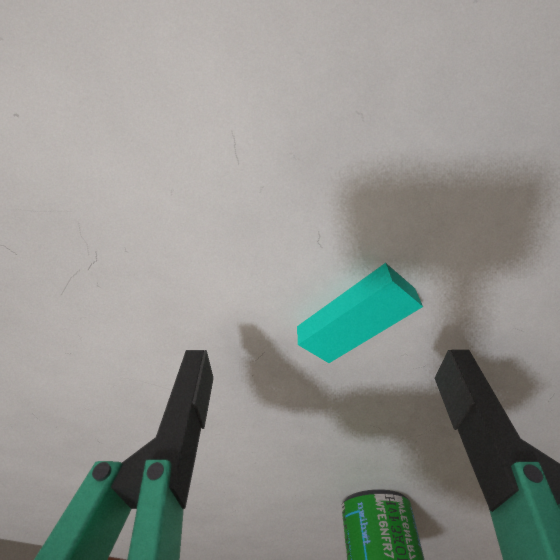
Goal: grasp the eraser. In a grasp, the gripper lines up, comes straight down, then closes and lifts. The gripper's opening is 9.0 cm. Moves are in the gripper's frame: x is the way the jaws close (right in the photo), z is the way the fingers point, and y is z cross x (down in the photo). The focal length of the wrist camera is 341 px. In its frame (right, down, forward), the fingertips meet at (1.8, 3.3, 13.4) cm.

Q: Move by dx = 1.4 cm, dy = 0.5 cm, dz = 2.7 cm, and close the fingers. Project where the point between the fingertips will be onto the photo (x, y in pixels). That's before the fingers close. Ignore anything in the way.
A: (348, 322)

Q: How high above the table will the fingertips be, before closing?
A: 0.8 cm

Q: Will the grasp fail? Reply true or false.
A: false

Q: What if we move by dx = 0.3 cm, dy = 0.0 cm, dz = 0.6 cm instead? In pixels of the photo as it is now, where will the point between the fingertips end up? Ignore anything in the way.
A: (331, 351)

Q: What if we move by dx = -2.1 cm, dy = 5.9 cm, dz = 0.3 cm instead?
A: (274, 428)

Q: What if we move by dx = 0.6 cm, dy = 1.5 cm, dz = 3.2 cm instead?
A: (329, 327)

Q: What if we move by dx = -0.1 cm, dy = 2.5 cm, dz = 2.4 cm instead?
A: (315, 354)
